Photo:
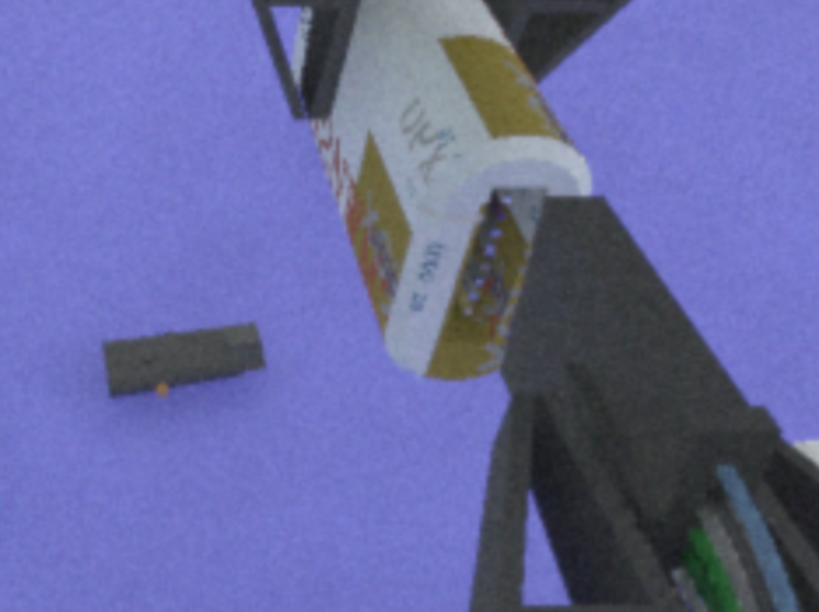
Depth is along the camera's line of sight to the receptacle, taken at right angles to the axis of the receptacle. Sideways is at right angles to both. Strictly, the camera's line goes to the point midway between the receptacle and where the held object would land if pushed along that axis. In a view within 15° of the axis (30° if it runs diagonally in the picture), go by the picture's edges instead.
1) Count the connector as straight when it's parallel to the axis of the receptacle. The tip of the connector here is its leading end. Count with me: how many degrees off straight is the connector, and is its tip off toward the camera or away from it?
3 degrees, away from the camera.
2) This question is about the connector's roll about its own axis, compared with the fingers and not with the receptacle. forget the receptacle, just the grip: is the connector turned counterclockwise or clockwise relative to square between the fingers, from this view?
counterclockwise
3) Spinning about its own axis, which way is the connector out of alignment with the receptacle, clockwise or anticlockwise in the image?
It's out anticlockwise.
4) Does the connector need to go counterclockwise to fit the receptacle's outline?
No
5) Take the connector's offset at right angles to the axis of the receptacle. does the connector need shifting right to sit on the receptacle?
no
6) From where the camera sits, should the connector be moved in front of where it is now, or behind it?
behind
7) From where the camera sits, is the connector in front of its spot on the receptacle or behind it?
in front
